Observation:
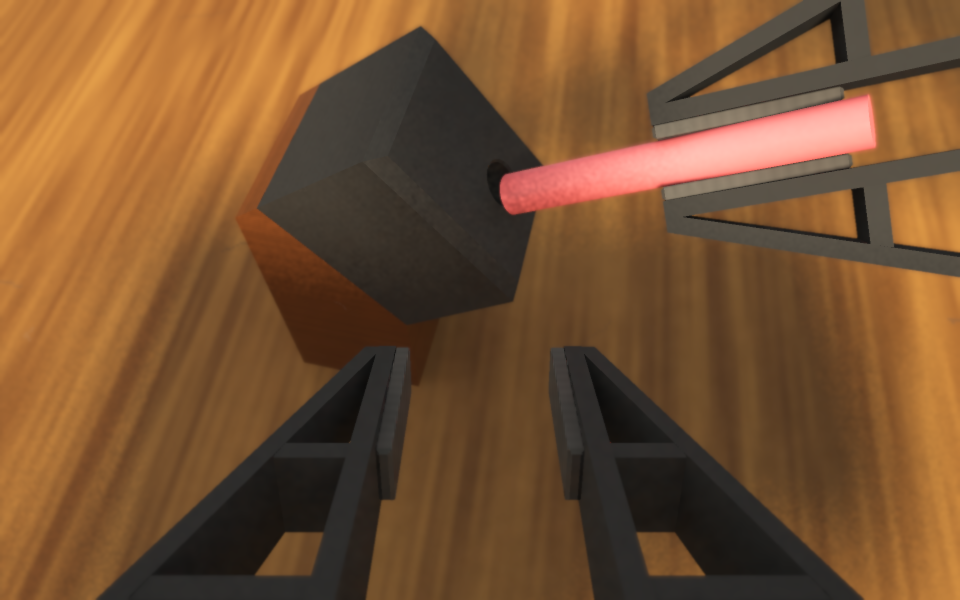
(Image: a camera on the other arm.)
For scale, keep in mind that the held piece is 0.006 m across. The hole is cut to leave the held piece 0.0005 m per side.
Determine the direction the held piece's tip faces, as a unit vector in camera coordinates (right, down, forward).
[-0.83, 0.09, 0.55]
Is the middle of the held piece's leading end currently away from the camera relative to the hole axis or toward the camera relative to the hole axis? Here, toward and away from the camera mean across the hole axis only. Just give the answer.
Toward
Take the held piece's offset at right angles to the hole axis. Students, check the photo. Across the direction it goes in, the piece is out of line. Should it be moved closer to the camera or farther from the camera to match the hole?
Farther
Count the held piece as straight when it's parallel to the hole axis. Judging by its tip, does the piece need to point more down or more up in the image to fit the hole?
down
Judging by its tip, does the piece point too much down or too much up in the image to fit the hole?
up
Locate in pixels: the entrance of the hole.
(502,183)
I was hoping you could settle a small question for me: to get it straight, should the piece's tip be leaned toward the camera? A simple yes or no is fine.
No
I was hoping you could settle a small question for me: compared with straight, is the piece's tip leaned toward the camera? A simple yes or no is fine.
Yes
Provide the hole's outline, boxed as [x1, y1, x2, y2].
[488, 161, 516, 206]
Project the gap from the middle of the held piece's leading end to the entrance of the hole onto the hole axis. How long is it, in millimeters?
3.1 mm
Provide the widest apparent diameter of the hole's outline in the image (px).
46 px
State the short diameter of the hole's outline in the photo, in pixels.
26 px
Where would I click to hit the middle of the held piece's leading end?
(510,194)
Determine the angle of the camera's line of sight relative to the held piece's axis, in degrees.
60°
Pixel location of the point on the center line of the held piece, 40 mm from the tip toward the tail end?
(803,135)
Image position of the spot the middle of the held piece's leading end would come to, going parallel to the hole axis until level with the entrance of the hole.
(494,199)
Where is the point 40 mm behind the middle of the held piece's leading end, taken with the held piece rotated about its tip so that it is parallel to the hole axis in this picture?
(791,100)
